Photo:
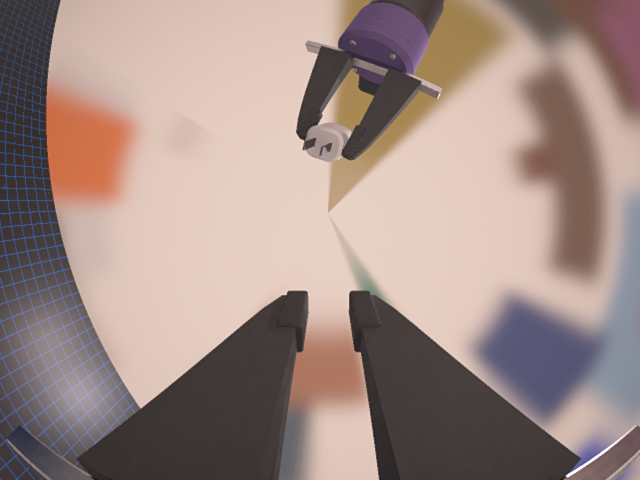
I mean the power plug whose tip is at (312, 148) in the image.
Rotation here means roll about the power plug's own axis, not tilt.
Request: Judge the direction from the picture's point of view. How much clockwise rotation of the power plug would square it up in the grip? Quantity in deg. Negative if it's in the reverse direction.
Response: 5
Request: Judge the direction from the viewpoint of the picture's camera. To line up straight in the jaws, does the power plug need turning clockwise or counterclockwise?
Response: Clockwise
